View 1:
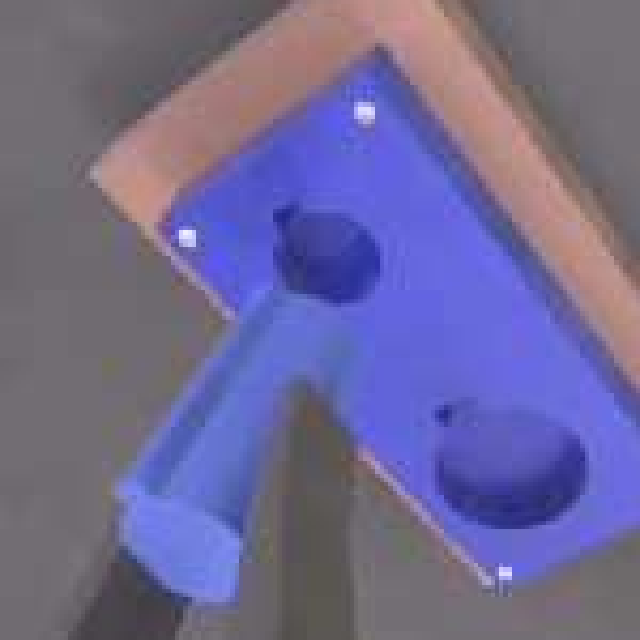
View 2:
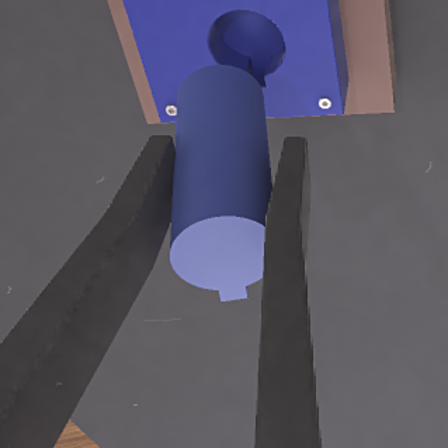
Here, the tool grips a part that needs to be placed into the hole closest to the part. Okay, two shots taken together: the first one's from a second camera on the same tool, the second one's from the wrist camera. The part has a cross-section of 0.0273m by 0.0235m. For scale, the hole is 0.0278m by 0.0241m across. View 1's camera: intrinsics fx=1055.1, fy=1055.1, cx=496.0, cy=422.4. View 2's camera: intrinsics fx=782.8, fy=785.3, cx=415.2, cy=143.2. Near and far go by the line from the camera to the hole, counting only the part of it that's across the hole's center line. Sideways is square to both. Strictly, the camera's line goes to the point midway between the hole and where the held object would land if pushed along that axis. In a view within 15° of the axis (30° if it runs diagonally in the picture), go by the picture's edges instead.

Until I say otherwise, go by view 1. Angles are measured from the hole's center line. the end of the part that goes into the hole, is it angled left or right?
right

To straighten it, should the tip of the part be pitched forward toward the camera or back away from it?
The tip should be pitched back away from the camera.

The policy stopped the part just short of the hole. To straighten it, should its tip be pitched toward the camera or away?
Its tip should be pitched away from the camera.

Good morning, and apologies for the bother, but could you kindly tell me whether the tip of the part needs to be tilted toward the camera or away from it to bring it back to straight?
Away

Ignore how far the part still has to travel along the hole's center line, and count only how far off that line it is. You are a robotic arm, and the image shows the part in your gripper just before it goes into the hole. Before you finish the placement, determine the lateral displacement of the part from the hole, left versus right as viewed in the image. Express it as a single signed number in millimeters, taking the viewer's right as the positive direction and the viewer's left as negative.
+1.6 mm

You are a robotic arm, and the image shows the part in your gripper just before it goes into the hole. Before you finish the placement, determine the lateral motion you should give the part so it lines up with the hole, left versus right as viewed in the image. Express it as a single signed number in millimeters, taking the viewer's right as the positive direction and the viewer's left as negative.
-1.6 mm

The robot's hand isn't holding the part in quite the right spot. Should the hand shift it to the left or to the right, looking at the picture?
It should shift it to the left.

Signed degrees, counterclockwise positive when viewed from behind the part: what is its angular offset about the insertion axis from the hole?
-4

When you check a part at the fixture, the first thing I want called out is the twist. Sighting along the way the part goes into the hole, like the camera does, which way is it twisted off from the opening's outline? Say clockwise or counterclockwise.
clockwise
